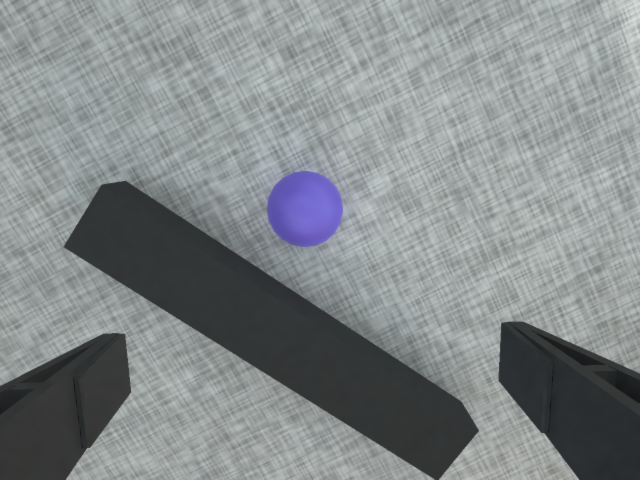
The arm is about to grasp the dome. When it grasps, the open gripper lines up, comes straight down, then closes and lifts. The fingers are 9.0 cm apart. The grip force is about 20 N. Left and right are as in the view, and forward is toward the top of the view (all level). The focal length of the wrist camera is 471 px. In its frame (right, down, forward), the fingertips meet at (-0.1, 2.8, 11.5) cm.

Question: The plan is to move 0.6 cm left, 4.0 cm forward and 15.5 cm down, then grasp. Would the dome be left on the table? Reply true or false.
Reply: true
